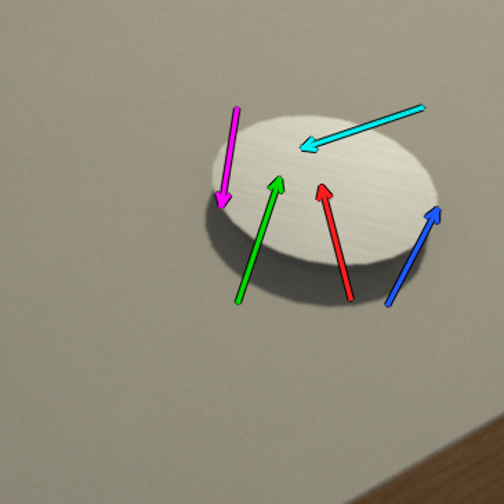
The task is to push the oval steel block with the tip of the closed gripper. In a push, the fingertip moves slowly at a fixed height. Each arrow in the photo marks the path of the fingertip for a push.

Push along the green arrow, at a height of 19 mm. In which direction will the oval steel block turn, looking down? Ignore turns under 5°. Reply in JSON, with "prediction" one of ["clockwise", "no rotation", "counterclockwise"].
{"prediction": "clockwise"}
